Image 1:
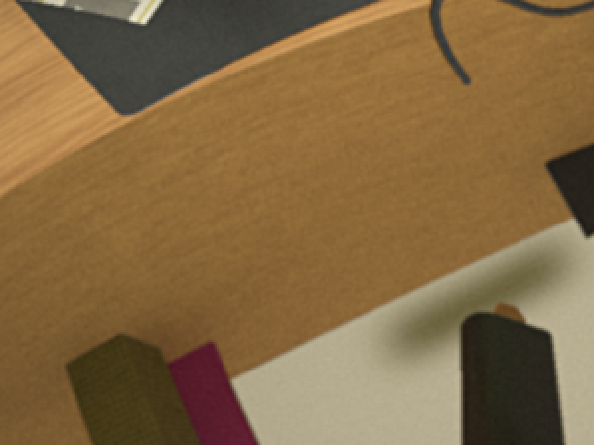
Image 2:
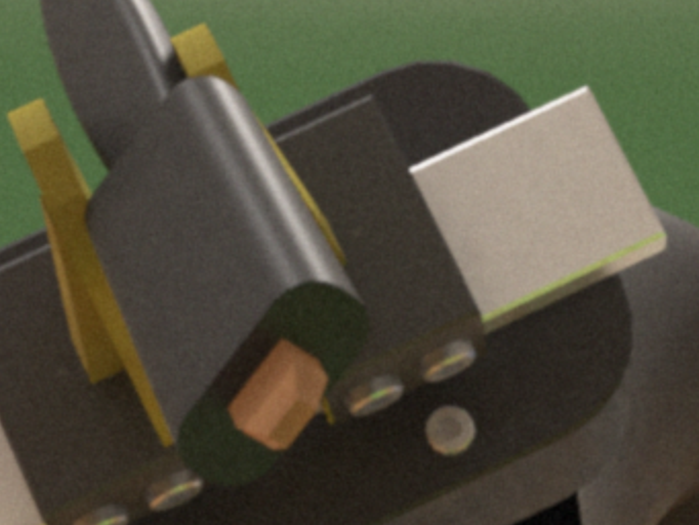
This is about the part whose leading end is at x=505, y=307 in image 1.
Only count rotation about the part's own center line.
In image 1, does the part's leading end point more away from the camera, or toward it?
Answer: Away

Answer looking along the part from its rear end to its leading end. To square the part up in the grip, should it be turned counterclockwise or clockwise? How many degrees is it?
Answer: Counterclockwise, 31°
